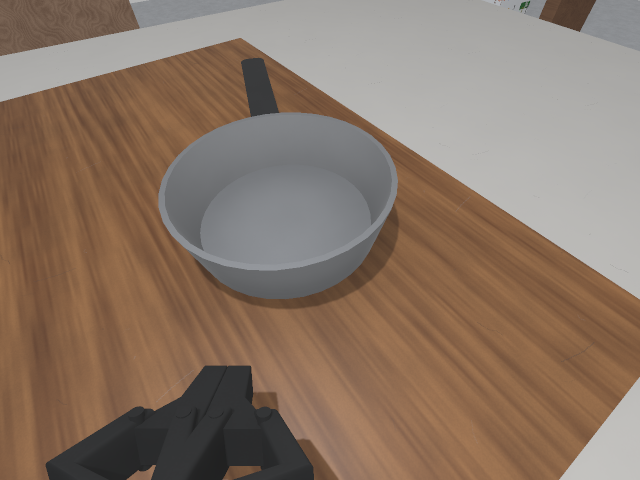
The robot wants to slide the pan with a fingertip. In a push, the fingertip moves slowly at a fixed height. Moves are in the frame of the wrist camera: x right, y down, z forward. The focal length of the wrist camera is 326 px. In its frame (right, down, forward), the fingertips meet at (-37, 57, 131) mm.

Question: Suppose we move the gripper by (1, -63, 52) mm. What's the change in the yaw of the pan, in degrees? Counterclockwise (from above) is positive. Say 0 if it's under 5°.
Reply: 0

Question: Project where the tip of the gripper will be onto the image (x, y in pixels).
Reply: (256, 228)

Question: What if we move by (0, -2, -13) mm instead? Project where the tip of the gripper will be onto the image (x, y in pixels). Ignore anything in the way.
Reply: (219, 389)

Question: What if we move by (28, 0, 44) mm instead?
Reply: (303, 345)

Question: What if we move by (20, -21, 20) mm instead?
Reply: (284, 317)
